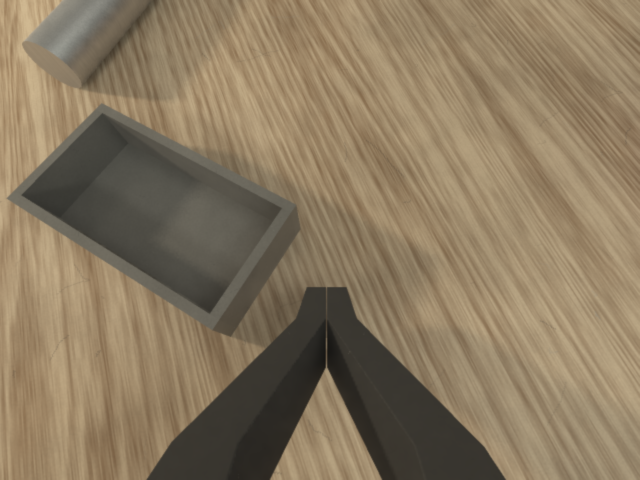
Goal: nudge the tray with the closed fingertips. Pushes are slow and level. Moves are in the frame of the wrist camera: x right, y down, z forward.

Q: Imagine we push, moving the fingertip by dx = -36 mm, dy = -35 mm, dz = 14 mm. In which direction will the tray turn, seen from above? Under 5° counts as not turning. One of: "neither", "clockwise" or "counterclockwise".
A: counterclockwise
